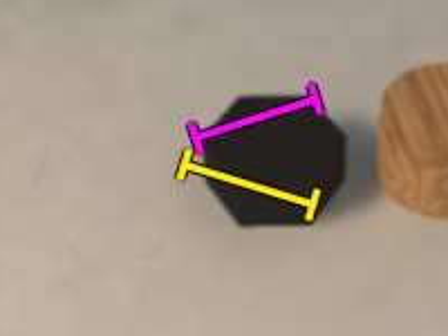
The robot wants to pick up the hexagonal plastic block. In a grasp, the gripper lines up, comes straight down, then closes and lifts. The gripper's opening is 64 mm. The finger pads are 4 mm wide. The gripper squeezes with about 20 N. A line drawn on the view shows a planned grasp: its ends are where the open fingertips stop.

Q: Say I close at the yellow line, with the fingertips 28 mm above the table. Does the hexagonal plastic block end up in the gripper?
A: No.
